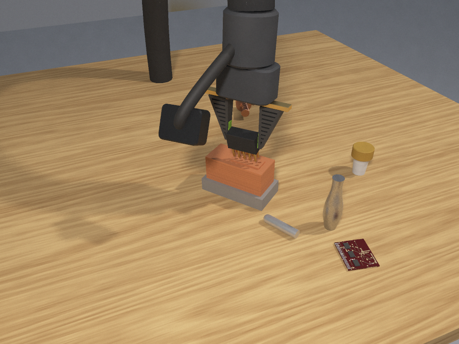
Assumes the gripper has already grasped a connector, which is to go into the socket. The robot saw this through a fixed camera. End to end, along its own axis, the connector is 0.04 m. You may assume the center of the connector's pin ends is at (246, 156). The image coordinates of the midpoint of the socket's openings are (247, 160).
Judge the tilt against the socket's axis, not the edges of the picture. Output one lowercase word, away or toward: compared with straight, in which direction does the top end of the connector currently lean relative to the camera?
toward

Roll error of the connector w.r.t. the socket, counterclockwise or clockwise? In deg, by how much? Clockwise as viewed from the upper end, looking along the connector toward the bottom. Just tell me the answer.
counterclockwise, 2°

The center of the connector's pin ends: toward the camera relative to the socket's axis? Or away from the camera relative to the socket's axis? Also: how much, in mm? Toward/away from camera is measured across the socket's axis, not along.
Unclear from this view: probably between 7.0 mm toward and 4.0 mm away. A closer look or another angle would help.

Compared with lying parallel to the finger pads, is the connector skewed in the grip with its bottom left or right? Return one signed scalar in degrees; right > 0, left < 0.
+2
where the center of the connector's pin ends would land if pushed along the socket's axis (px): (246, 161)
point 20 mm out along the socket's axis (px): (247, 147)
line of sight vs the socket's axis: 56°
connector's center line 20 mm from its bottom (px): (244, 145)

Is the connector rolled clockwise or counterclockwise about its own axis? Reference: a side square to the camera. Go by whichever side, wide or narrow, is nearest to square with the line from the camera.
clockwise

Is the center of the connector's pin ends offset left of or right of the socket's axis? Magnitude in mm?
left, 2.1 mm

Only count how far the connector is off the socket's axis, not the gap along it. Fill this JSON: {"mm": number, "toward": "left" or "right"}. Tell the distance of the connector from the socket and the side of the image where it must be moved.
{"mm": 2.1, "toward": "right"}
